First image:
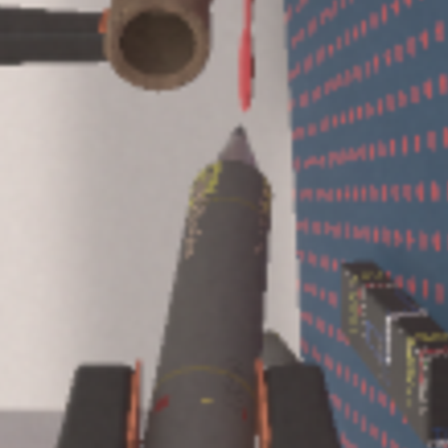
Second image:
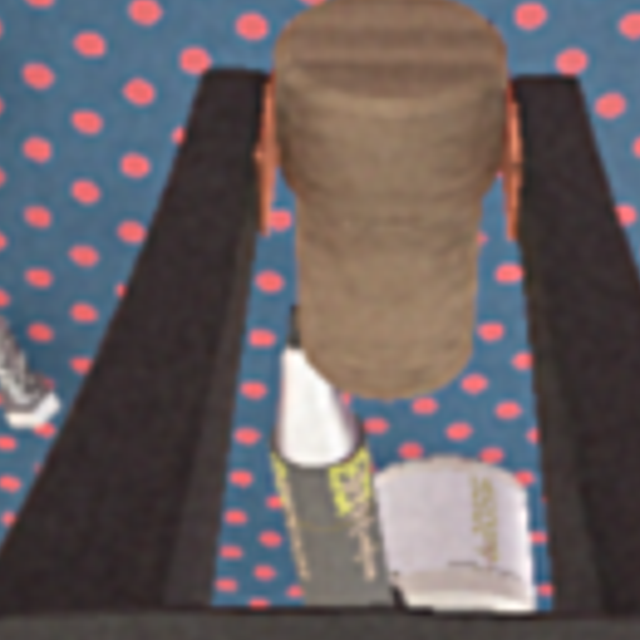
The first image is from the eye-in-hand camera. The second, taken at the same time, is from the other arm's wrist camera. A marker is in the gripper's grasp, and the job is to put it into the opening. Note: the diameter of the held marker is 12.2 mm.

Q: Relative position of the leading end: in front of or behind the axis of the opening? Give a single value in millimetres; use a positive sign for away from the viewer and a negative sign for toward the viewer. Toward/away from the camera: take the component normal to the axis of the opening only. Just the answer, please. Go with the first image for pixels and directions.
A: 10.6

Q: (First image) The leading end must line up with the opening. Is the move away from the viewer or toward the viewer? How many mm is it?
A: Toward, 10.6 mm

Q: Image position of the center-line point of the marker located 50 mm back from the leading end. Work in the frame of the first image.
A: x=217, y=307

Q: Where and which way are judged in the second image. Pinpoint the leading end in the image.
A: x=295, y=308

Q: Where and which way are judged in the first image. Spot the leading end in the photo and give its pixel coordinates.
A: x=240, y=128

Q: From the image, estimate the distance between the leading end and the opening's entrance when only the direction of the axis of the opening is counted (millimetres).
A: 8.7 mm

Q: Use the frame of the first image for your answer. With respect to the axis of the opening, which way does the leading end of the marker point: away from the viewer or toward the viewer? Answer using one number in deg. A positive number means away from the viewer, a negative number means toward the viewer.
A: 6

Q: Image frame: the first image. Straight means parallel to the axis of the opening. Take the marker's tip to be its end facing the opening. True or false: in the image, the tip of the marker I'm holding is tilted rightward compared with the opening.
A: True

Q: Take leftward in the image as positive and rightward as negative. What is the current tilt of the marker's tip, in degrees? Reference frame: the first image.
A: -5°

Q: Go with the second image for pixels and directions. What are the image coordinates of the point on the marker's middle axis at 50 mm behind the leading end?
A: x=344, y=577

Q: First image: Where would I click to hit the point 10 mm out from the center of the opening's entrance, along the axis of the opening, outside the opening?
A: x=155, y=78

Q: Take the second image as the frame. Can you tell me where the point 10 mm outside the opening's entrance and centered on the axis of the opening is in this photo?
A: x=385, y=403

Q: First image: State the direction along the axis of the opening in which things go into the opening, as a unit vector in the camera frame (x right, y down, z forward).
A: [0.01, -0.42, 0.91]

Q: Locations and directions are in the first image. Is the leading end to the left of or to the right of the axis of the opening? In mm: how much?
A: Right, 13.9 mm

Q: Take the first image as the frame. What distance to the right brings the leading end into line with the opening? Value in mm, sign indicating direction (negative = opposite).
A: -13.9

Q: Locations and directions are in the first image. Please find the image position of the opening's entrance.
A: x=157, y=47

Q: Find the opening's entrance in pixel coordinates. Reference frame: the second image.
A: x=386, y=341

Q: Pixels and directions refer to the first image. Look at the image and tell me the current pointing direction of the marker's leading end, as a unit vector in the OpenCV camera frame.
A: [0.09, -0.32, 0.94]

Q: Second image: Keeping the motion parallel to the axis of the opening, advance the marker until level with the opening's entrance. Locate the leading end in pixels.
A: x=293, y=254

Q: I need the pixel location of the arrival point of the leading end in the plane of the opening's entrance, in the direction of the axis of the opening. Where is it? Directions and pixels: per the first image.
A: x=238, y=100
